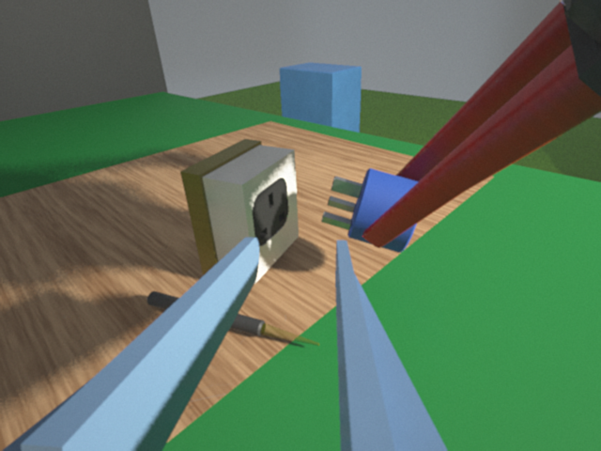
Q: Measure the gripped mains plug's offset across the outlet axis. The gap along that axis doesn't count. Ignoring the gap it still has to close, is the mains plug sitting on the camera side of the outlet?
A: No
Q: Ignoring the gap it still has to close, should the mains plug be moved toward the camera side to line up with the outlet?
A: Yes
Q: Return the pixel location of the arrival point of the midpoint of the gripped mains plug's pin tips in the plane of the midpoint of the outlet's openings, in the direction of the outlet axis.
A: (282, 185)
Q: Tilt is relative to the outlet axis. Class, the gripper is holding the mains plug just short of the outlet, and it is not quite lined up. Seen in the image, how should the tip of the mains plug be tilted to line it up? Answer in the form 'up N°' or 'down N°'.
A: down 5.3°
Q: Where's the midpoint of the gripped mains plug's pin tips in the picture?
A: (329, 194)
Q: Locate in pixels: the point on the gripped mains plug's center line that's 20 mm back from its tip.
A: (362, 204)
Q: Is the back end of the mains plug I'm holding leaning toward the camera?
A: No.
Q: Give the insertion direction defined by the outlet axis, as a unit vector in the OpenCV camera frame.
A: [-0.90, -0.20, 0.39]
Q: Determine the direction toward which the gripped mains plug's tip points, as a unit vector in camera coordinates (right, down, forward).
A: [-0.95, -0.29, 0.07]
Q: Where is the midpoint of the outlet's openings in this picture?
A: (272, 211)
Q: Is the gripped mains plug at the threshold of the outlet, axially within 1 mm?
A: No
